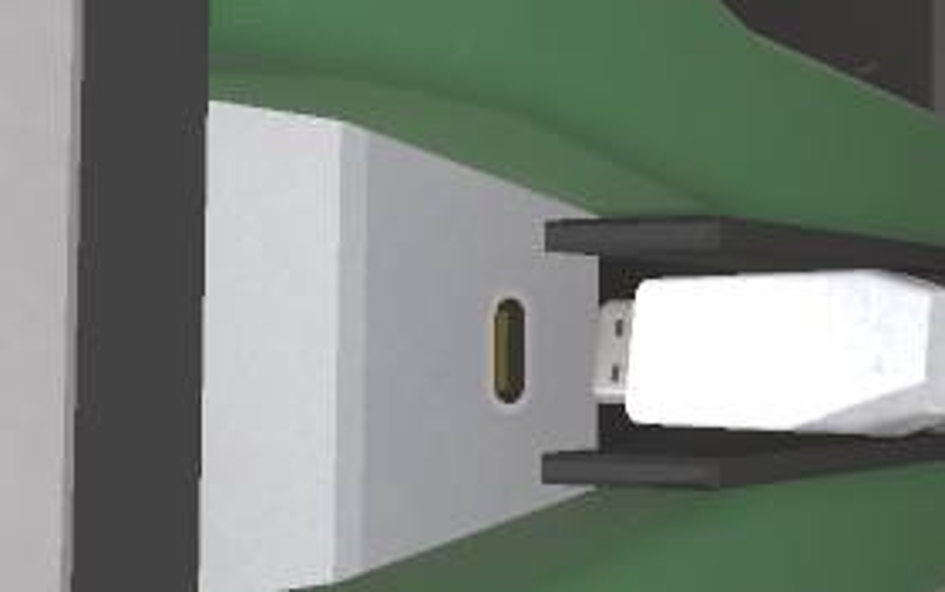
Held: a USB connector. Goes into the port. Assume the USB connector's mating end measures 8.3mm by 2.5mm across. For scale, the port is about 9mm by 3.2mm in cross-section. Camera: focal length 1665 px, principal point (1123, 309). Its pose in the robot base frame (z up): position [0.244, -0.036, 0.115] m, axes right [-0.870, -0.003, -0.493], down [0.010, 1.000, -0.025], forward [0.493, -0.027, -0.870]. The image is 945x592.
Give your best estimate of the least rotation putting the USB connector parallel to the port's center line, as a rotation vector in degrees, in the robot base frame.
[0, -10, 0]

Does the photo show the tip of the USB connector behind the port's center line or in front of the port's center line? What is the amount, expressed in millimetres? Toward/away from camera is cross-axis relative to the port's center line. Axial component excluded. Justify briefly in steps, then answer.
Leading end at (606, 352), port at (509, 350)
Gap along the axis ≈ 11.5 mm
Pushed straight in, it lands at (509, 352)
Its miss has a component of 0.1 px away from the viewer
Scale that way ≈ 9.62 px/mm
Offset = 0.1 / 9.62 = 0.0 mm
Answer: 0.0 mm

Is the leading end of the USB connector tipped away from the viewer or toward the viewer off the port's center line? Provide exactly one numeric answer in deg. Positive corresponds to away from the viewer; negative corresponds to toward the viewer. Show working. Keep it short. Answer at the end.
Leading end at (606, 352)
30 mm back along its center line: (855, 353)
If it were straight, that would be at (904, 353)
The difference has a component of 43.9 px toward the viewer
At about 8.72 px/mm, that's 43.9 / 8.72 = 5.0 mm
Its tail end leans asin(5.0 / 30) = 10° that way, so its leading end points away from the viewer
Answer: 10

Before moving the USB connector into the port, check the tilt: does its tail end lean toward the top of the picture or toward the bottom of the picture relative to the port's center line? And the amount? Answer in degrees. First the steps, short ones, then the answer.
Leading end at (606, 352)
30 mm back along its center line: (855, 353)
If it were straight, that would be at (904, 353)
The difference has a component of 0.2 px toward the top of the picture
At about 14.08 px/mm, that's 0.2 / 14.08 = 0.0 mm
Its tail end leans asin(0.0 / 30) = 0° that way
Answer: 0°

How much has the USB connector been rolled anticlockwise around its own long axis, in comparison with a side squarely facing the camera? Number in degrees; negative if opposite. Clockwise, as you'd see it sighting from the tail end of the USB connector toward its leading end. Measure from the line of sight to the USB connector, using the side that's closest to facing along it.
-5

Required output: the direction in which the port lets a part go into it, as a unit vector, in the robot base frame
[1.00, 0.00, 0.00]
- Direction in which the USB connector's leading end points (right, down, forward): [-0.77, 0.01, 0.63]
